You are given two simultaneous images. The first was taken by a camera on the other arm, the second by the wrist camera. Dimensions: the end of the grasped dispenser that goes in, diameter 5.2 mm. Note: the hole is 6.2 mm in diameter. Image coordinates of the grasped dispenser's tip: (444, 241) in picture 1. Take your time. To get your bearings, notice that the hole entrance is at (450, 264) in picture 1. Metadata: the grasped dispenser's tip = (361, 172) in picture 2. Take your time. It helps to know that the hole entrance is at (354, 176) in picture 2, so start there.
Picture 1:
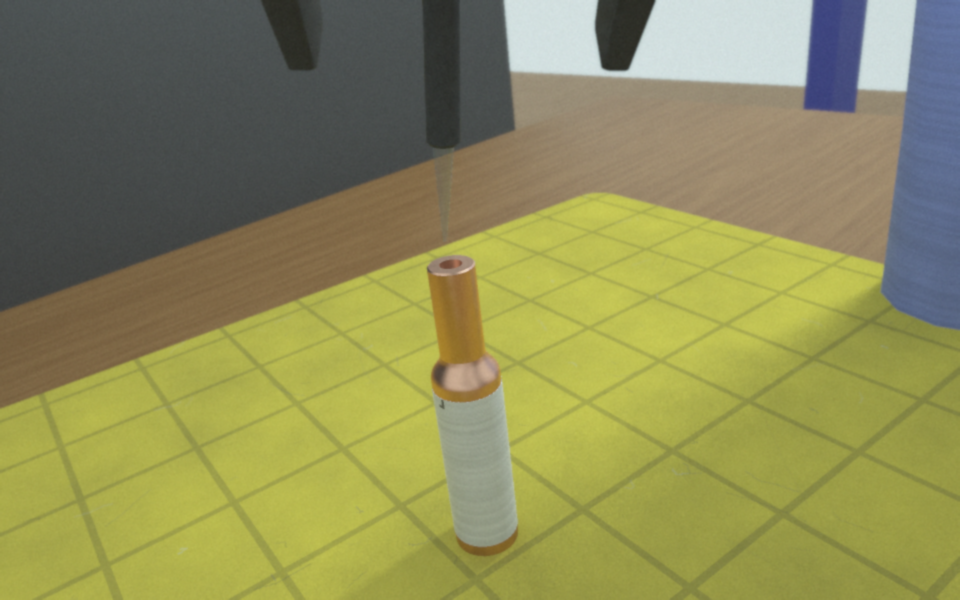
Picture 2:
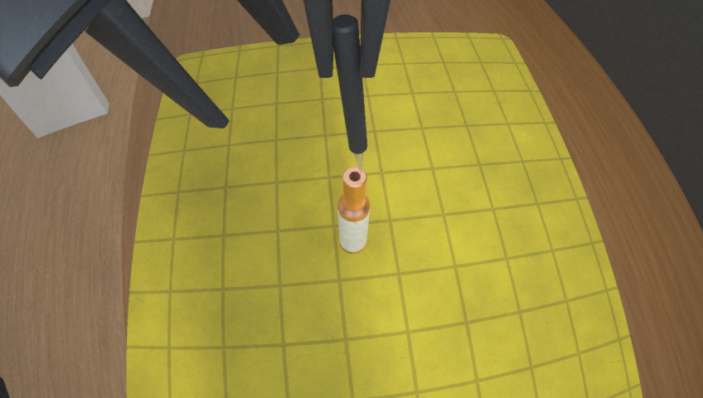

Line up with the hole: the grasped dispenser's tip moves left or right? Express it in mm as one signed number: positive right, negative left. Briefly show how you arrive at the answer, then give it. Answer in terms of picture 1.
Lower end at (444, 241), hole at (450, 264)
Gap along the axis ≈ 5.2 mm
Pushed straight in, it lands at (447, 259)
Its miss has a component of 2.7 px left
Scale that way ≈ 3.86 px/mm
Offset = 2.7 / 3.86 = 0.7 mm
So: 0.7
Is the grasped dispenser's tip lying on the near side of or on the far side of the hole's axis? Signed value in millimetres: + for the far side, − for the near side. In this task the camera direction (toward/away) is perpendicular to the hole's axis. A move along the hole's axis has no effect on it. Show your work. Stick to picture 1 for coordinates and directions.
Picture 1: lower end at (444, 241), hole at (450, 264)
Picture 2: lower end at (361, 172), hole at (354, 176)
Let g be the gap along the axis, d the offset away from picture 1's camera, and s the offset to the right in picture 1
s ≈ -0.7 mm
In picture 1 it looks 6.0 mm out along the axis: 0.92 g + 0.39 d = 6.0
In picture 2 it looks 3.2 mm across the axis (right is positive): 0.92 d - 0.4 s = 3.2
Solving: g = 5.2 mm, d = 3.2 mm
So: 3.2
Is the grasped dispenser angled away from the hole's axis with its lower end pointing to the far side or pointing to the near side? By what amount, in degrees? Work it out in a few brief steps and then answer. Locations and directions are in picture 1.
If it were straight, the grasped dispenser would be seen about 69° from end-on
It's seen about 67° from end-on
Its rear end leans 69 - 67 = 2° to the near side, so its lower end points to the far side
So: 2° to the far side
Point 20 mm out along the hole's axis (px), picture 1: (440, 189)
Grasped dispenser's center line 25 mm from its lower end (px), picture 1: (443, 145)
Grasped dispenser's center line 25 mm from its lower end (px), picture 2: (358, 147)
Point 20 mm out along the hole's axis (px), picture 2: (355, 154)
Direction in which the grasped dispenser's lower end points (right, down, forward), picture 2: [0.06, 0.40, 0.91]
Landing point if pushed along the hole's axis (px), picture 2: (360, 177)
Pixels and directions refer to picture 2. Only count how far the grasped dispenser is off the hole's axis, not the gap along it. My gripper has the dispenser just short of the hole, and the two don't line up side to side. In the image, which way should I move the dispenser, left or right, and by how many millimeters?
Left, 3.2 mm
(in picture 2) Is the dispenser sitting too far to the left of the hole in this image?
No
